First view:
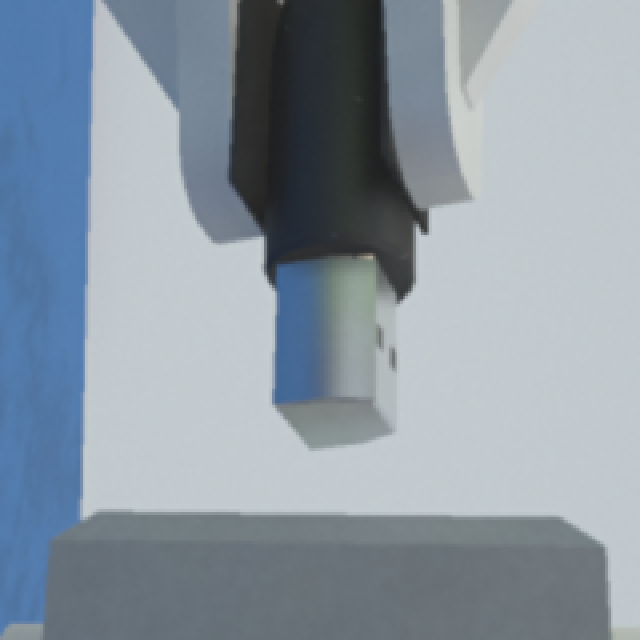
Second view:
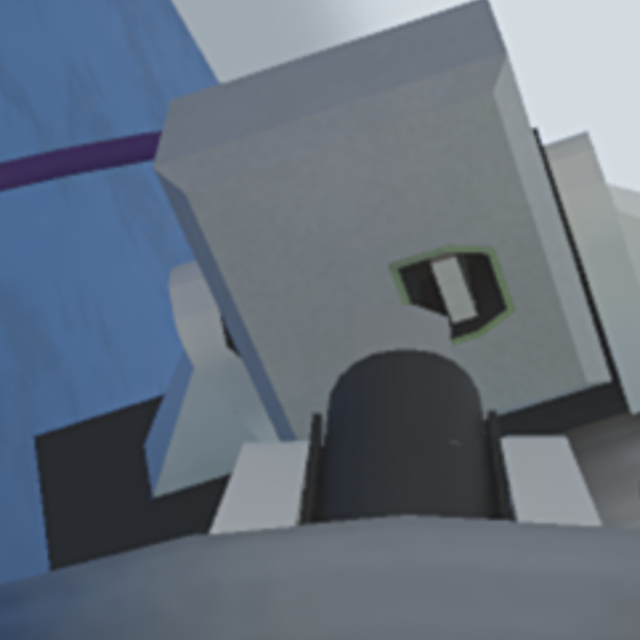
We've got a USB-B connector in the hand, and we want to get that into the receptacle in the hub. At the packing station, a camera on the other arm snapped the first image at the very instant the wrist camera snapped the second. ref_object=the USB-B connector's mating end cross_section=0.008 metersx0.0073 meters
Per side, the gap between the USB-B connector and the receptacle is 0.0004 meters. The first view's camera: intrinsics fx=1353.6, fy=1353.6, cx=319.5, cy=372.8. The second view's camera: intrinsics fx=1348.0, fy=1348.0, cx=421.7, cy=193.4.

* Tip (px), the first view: x=338, y=424
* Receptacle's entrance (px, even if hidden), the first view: x=402, y=559
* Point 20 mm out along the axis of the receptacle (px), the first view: x=402, y=287
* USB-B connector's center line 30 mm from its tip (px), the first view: x=342, y=94
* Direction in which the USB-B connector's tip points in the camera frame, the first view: [-0.02, 0.89, -0.46]
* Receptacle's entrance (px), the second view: x=455, y=294
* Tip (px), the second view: x=403, y=349
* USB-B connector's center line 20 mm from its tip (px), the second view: x=405, y=476
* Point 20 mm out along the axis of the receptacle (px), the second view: x=478, y=429
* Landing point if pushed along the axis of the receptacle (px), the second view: x=397, y=285
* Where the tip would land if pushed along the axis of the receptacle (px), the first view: x=336, y=565
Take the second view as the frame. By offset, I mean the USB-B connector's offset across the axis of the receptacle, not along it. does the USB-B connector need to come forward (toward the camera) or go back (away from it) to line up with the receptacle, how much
back, 2 mm
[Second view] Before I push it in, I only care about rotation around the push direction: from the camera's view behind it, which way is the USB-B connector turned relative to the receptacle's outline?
Clockwise
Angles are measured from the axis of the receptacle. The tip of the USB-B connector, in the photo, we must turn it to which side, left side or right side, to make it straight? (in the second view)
left
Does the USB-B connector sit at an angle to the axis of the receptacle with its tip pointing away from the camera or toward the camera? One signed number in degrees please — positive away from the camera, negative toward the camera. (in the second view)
+8
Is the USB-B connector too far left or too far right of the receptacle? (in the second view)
left
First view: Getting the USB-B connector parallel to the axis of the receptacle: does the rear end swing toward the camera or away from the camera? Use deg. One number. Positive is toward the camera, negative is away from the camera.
+8
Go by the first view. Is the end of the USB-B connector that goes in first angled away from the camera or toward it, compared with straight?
toward
